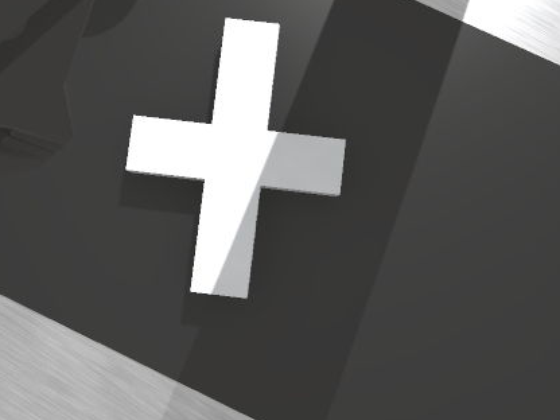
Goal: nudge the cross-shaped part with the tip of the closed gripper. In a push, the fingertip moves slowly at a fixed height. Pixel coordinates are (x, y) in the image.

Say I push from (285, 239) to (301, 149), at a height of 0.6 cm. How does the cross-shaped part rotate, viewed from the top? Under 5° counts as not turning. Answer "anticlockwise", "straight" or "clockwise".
anticlockwise
